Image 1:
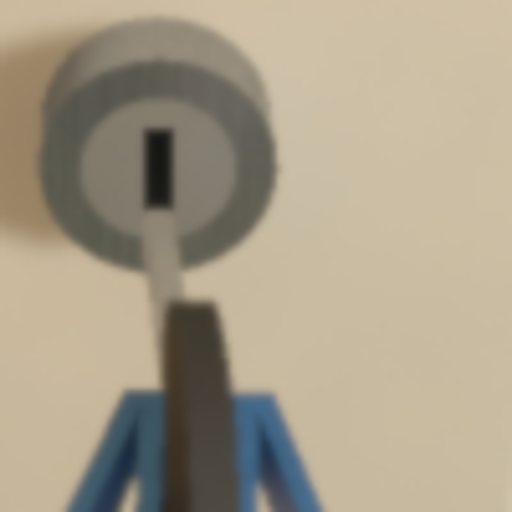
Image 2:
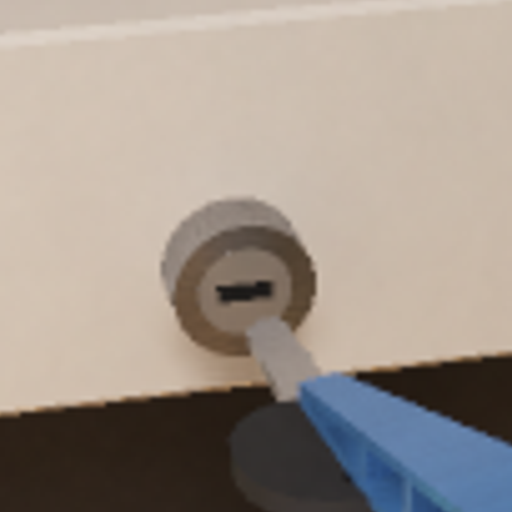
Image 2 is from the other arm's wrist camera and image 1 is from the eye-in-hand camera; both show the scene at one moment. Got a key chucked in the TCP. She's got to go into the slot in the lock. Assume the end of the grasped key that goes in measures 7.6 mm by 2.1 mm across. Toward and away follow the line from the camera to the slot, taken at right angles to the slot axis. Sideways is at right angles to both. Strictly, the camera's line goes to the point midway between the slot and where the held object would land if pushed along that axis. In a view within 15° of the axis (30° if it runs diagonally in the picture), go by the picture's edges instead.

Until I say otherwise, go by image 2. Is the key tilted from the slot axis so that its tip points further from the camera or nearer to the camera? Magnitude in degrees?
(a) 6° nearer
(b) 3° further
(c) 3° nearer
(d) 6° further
b
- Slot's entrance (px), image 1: (158, 170)
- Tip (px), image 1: (155, 233)
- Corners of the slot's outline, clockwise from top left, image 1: (143, 126), (175, 127), (173, 212), (142, 212)
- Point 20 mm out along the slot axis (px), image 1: (163, 283)
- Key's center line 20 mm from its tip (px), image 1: (174, 358)
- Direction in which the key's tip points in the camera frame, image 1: [-0.09, -0.52, 0.85]
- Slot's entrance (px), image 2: (245, 292)
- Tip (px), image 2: (269, 324)
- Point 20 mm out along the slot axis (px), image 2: (278, 358)
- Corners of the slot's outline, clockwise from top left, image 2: (216, 286), (273, 280), (273, 297), (217, 303)
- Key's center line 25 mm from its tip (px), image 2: (313, 404)
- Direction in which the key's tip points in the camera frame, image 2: [-0.20, -0.47, 0.86]
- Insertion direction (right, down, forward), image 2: [-0.20, -0.52, 0.83]
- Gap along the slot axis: 9.5 mm
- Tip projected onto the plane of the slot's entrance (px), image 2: (253, 293)
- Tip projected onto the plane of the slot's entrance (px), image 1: (153, 182)
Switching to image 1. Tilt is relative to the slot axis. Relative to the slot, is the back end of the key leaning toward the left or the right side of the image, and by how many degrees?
Toward the right side, 3 degrees
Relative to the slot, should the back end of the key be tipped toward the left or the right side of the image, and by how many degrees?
Toward the left side, 3 degrees
